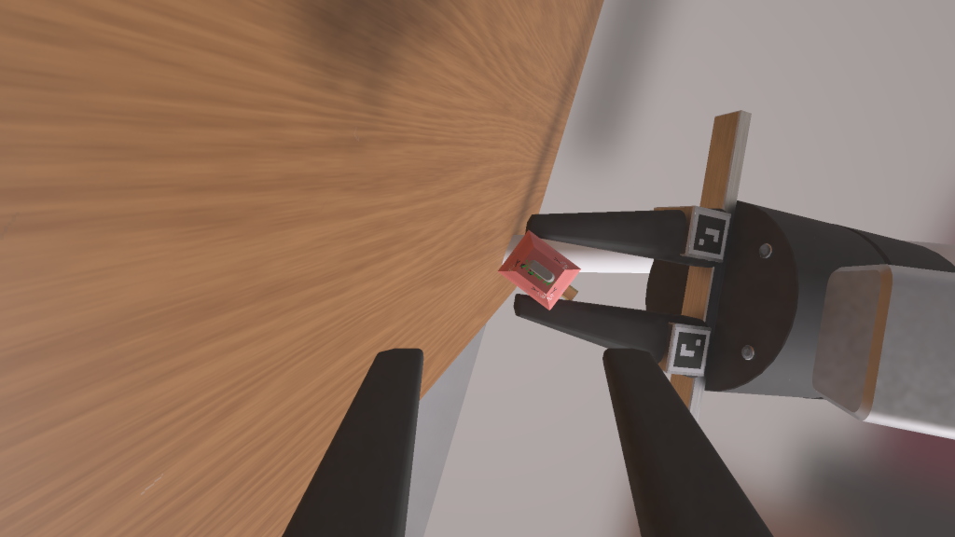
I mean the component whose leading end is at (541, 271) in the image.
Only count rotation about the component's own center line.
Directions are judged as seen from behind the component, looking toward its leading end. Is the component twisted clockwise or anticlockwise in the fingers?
Anticlockwise
